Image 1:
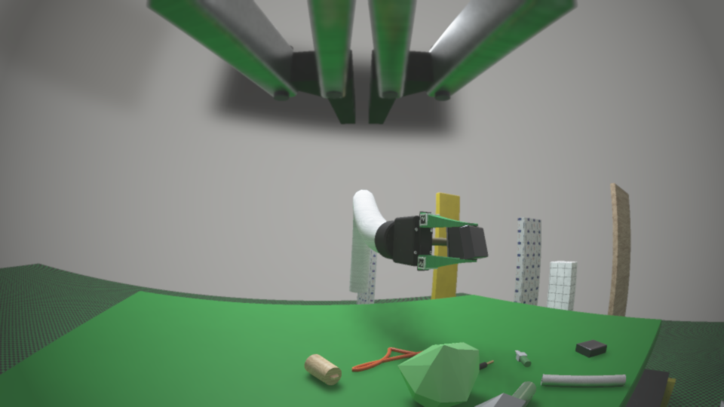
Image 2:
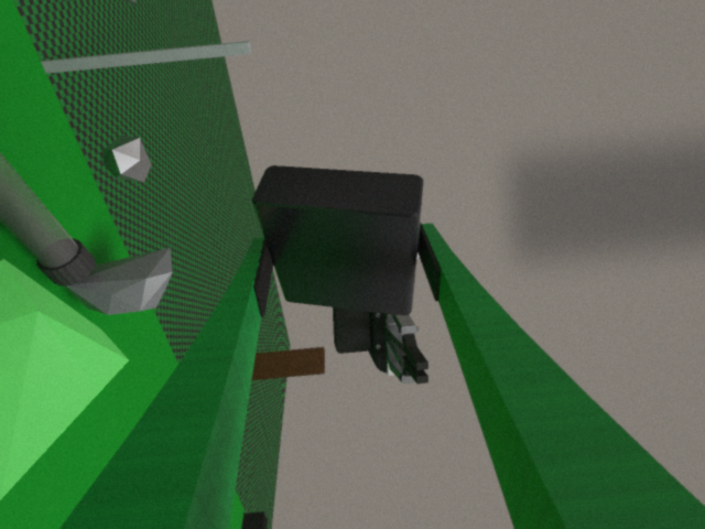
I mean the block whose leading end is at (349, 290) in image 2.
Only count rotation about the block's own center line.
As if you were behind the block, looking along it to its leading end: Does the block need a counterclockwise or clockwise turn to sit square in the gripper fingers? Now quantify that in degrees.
15 degrees counterclockwise

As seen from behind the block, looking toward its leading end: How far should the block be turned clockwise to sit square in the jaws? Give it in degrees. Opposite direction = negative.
-15

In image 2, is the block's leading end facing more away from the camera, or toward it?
Away
